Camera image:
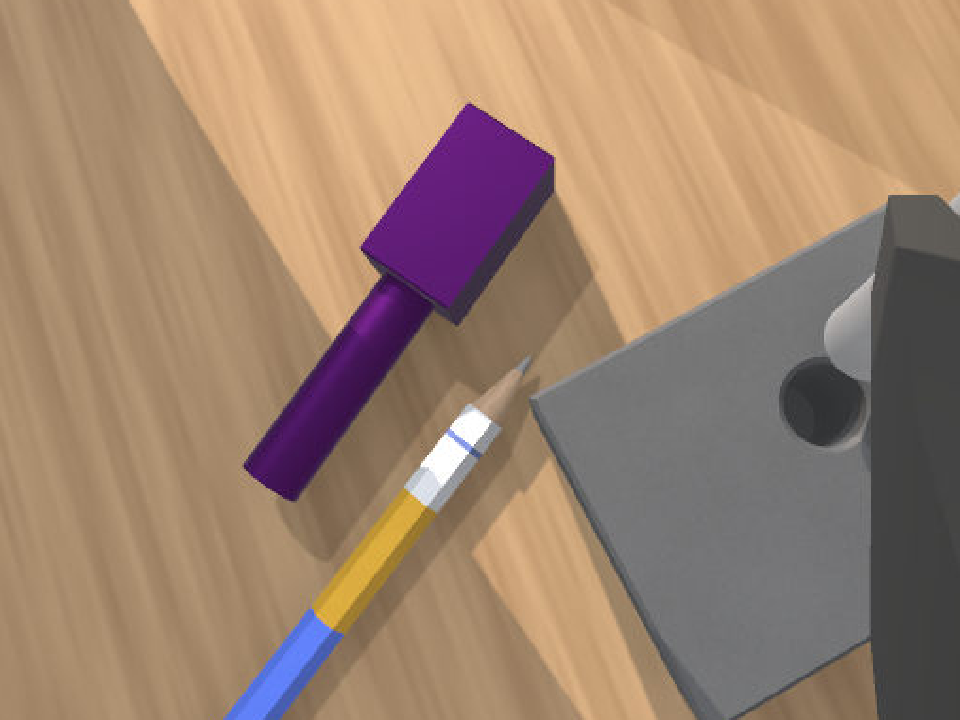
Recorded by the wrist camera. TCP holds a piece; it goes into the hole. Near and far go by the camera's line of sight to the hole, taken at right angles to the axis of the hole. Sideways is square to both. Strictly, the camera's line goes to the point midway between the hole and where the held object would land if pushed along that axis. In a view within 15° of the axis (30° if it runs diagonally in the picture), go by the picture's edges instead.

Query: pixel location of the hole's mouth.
(826, 404)

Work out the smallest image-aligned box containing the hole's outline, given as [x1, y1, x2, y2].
[784, 362, 868, 446]

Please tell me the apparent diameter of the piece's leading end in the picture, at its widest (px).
65 px

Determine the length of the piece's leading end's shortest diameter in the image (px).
58 px

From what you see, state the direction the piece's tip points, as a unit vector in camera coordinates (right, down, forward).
[0.00, 0.33, 0.95]

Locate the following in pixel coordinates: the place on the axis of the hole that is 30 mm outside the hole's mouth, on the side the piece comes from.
(881, 385)

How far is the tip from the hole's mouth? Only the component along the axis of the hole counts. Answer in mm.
8.5 mm

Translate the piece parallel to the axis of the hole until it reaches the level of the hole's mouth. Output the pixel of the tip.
(847, 349)

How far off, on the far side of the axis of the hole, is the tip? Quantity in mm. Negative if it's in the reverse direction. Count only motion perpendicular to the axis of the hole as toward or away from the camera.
7.3

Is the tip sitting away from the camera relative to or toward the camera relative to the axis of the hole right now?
Away

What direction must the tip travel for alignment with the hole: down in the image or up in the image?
Down

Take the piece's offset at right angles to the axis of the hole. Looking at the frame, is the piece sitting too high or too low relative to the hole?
Too high
